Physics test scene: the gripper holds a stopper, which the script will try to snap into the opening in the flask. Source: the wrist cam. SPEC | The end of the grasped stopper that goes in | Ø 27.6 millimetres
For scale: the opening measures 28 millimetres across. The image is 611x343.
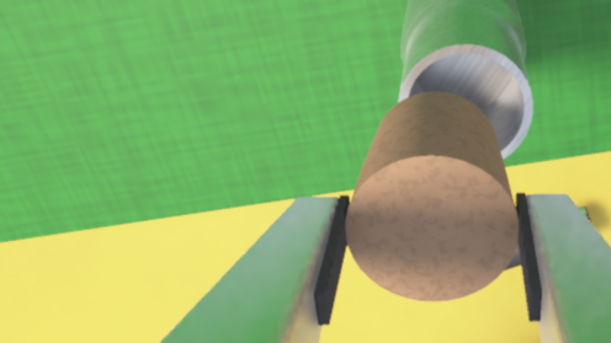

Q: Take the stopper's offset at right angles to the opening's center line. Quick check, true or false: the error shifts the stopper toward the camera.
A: True
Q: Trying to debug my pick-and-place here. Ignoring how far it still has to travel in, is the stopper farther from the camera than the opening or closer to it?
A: Closer
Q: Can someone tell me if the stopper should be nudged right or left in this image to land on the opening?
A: It should be nudged right.
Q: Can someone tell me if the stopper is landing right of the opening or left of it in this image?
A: It's landing left of it.
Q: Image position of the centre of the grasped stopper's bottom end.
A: (436, 148)
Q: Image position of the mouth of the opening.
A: (465, 110)
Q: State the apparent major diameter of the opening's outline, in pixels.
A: 117 px
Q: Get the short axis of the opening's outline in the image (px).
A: 108 px
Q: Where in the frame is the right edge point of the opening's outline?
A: (524, 110)
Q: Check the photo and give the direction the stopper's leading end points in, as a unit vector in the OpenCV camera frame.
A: [-0.03, -0.53, 0.85]
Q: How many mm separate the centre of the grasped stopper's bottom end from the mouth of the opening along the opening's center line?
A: 26 mm
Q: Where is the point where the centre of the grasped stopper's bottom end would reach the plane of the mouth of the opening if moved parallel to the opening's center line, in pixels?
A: (438, 99)
